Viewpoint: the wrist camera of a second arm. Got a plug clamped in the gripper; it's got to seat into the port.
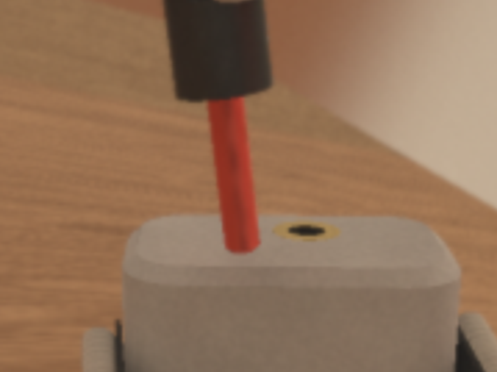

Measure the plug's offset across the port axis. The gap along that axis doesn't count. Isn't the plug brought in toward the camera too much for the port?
Yes

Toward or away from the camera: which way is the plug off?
Toward the camera

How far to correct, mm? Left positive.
-7.2 mm

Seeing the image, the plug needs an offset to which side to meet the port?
The right

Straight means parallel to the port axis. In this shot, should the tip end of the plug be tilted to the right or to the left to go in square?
It should be tilted to the left.

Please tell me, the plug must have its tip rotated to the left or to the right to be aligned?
To the left.

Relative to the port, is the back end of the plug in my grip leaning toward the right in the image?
No
